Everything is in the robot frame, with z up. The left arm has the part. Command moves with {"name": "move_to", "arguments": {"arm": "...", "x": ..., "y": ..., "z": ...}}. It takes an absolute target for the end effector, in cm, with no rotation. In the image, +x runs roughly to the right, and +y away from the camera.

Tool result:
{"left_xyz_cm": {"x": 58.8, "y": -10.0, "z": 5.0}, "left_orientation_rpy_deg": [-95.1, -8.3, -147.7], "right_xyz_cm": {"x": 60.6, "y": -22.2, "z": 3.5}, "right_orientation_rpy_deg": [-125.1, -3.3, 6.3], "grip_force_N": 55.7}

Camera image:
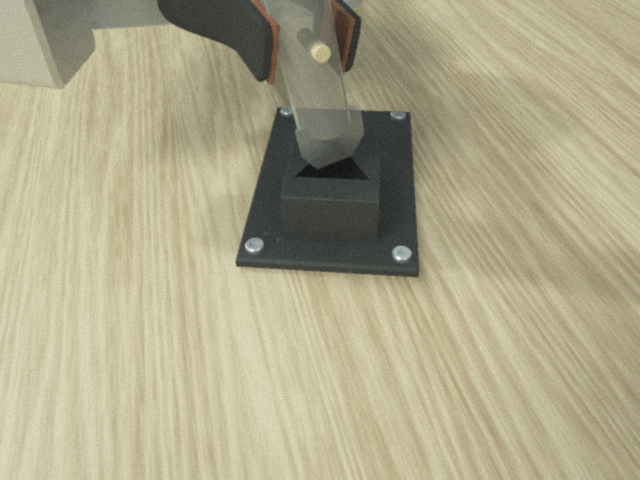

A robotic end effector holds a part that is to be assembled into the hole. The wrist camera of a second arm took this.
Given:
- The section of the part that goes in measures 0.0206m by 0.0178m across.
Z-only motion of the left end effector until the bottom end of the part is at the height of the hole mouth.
{"name": "move_to", "arguments": {"arm": "left", "x": 58.8, "y": -10.0, "z": 4.8}}
